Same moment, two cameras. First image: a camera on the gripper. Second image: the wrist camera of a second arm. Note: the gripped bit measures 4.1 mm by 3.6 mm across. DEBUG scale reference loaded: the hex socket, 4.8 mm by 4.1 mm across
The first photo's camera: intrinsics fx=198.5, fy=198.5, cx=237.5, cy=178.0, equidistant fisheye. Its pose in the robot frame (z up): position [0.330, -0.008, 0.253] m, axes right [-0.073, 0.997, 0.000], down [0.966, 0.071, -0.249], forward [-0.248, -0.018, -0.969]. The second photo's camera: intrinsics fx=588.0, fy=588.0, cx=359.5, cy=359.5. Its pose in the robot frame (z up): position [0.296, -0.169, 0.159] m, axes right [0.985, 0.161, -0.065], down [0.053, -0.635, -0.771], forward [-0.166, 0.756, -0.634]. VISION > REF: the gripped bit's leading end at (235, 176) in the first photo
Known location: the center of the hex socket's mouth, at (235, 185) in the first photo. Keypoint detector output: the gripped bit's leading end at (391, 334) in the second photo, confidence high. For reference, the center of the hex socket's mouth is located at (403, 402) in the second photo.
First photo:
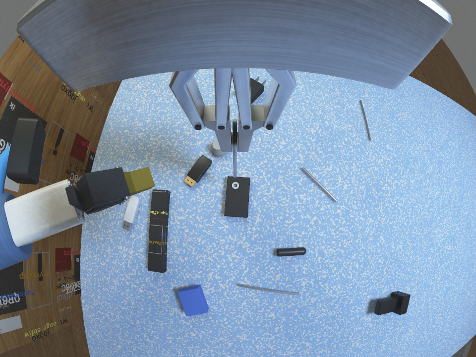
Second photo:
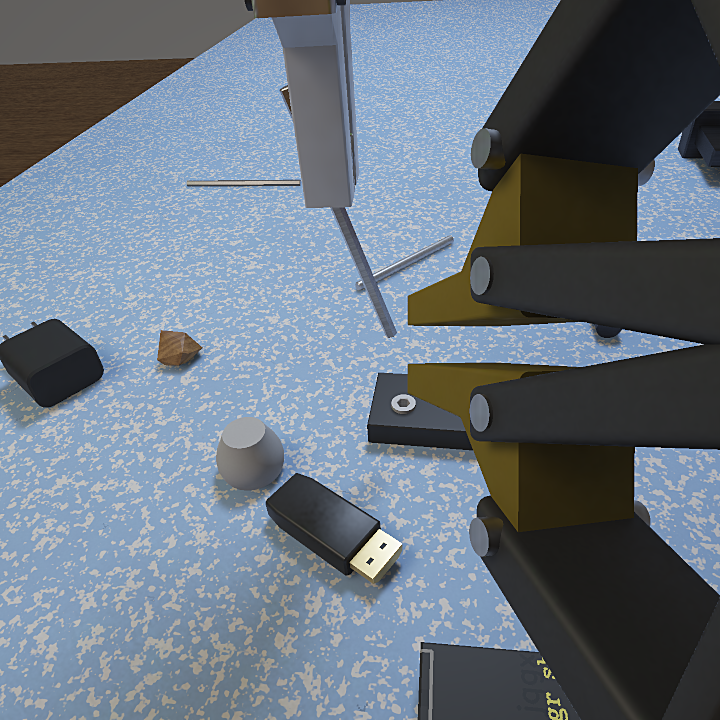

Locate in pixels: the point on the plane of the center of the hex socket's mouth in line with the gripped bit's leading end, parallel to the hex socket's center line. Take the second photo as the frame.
(394, 402)

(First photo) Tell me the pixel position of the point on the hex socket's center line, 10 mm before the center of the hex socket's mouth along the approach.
(235, 183)

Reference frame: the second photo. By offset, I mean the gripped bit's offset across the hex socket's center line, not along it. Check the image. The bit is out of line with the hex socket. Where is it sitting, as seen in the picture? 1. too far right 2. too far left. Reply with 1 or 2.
2

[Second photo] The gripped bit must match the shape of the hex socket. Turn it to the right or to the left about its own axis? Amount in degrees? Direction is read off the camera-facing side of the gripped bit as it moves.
Hard to tell from this view: somewhere between 24° left and 6° right. A closer look or another angle would help.

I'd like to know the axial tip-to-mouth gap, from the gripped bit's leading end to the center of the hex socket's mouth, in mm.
31.0 mm

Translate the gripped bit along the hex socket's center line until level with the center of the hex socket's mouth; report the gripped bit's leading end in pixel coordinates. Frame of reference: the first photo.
(235, 182)

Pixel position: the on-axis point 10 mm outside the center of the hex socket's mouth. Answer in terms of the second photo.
(403, 382)

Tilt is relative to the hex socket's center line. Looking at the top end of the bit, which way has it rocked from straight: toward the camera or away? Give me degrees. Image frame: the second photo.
Away from the camera, 2°

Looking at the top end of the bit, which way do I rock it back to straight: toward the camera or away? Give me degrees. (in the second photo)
Toward the camera, 2°

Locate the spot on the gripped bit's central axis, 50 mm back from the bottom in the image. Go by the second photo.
(333, 198)

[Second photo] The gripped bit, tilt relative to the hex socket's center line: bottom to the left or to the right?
Right

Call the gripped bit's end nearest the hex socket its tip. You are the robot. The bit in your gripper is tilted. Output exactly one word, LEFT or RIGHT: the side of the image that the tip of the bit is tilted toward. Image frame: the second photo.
RIGHT

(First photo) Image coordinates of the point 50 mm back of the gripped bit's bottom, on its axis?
(234, 146)

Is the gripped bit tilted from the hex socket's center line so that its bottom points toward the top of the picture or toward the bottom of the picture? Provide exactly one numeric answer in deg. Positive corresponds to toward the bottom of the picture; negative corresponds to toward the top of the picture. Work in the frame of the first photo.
17

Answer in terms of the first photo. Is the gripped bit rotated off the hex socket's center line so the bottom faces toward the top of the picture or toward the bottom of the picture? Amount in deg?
Down, 17°

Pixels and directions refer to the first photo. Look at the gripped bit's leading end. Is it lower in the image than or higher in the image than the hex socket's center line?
Higher

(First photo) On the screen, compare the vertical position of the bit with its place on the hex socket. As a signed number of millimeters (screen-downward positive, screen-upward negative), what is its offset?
-3.4 mm
